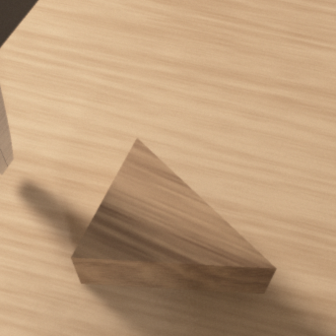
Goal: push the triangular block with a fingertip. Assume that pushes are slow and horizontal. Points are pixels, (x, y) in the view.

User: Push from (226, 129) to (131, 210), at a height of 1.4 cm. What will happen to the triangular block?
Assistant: It slides, and turns counterclockwise by about 35° (seen from above).
